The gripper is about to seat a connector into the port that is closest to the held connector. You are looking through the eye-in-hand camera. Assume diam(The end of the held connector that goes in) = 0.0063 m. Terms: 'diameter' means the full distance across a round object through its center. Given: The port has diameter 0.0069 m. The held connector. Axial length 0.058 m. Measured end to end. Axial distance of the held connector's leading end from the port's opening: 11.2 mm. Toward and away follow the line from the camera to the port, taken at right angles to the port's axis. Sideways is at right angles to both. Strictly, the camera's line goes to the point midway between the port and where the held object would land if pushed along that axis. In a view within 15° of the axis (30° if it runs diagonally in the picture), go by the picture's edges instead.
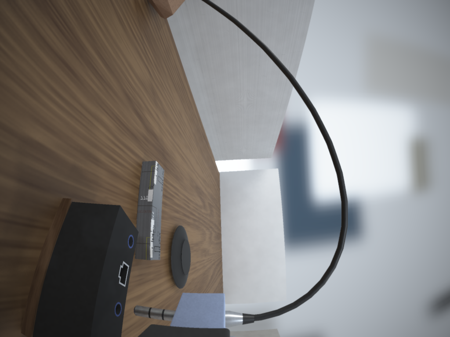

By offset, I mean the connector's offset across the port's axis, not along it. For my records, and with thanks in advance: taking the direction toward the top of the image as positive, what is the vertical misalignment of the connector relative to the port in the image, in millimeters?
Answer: +2 mm
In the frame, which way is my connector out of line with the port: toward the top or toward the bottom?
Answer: top
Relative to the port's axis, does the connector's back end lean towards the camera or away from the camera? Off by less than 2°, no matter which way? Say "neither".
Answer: neither
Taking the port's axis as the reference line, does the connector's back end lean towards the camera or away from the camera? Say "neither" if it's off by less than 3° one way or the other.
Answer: neither
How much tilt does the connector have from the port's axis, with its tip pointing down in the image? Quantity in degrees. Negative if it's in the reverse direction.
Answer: -1
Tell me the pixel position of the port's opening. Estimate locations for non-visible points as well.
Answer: x=118, y=309
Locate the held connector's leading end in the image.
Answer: x=135, y=310
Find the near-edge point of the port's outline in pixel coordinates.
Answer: x=115, y=308
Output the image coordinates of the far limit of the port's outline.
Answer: x=120, y=309
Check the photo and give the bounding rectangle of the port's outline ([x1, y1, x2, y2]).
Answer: [115, 303, 120, 314]
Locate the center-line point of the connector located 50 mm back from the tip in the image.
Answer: x=226, y=319
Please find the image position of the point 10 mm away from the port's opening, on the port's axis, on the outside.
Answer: x=133, y=312
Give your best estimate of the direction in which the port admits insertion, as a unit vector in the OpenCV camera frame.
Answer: [-1.00, 0.00, 0.01]
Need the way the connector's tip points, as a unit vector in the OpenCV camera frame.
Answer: [-1.00, -0.01, 0.01]
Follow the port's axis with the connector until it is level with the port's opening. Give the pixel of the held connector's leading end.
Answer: x=117, y=306
